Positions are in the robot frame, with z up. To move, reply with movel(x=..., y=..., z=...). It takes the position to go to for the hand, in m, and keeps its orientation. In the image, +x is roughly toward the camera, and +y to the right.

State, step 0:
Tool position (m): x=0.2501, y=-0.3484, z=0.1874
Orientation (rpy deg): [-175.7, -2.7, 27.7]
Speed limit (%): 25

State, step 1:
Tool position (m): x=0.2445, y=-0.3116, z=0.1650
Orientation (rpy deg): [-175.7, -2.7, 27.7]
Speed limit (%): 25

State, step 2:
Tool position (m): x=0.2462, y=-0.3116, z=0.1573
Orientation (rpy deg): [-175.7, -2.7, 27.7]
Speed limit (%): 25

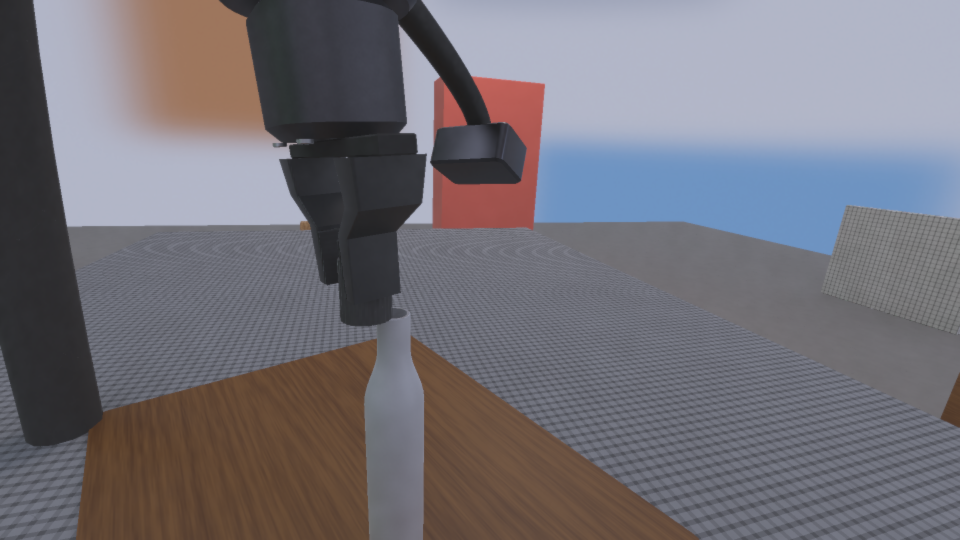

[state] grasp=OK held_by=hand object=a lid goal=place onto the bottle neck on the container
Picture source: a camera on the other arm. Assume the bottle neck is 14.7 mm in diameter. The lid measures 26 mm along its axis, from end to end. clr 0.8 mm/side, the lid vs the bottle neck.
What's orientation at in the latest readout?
[-175.7, -2.7, 27.7]

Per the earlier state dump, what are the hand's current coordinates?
x=0.2462, y=-0.3116, z=0.1573

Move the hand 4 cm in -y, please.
movel(x=0.2462, y=-0.3516, z=0.1573)

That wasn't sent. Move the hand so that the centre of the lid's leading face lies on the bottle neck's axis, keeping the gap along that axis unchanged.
movel(x=0.2407, y=-0.3008, z=0.1573)

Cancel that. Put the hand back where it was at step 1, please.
movel(x=0.2445, y=-0.3116, z=0.1650)
